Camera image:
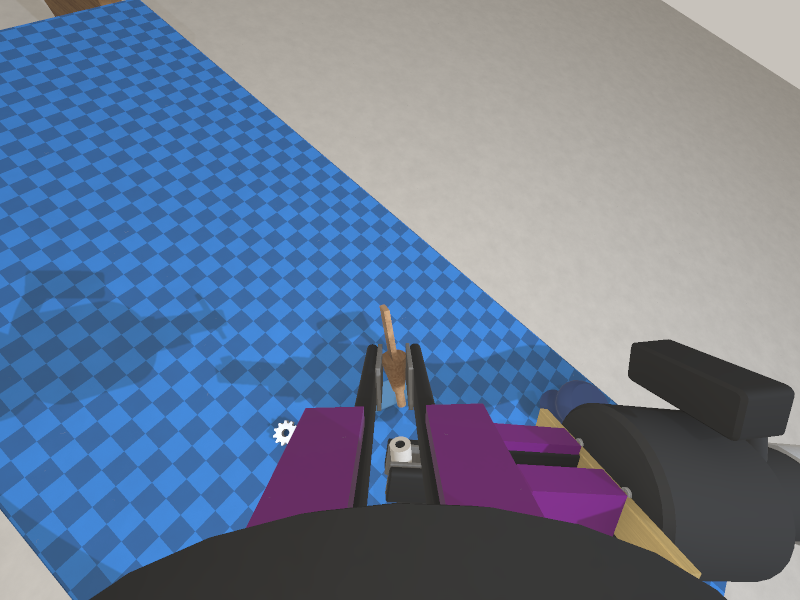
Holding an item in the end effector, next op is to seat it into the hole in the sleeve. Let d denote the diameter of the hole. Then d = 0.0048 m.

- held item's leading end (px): (401, 404)
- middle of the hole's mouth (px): (400, 444)
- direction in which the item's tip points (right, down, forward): [0.14, 0.92, 0.37]
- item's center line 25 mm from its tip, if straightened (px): (397, 358)
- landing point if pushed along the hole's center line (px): (404, 434)
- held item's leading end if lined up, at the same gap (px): (397, 413)
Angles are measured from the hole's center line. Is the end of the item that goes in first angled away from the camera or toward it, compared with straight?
away
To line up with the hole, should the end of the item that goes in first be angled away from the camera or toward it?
toward
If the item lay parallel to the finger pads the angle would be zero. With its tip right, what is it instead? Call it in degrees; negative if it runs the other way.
8
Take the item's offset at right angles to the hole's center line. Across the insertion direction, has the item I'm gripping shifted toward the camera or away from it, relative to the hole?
It has shifted away from the camera.
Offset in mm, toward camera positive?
-6.2 mm
